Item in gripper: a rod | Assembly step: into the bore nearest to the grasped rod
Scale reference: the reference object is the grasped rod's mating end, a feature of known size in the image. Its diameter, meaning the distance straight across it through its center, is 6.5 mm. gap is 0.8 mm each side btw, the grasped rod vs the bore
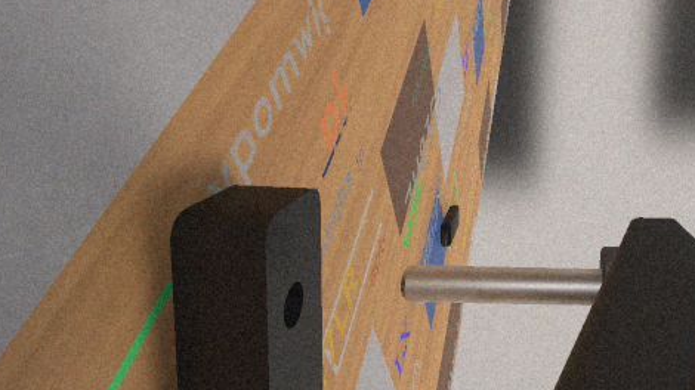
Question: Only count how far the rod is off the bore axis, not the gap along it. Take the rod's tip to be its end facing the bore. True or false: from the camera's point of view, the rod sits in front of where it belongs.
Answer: False
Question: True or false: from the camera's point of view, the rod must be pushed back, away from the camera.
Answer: False
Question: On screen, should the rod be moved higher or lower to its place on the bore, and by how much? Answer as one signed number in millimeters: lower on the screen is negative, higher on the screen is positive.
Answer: -4.6 mm
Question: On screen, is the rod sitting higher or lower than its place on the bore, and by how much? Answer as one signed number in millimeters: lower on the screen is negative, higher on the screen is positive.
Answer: +4.6 mm
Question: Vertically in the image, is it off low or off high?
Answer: High
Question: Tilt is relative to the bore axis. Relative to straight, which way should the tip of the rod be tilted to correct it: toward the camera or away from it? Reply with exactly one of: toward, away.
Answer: toward
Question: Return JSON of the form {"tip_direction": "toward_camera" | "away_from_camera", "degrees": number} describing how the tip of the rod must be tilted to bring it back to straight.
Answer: {"tip_direction": "toward_camera", "degrees": 2.1}
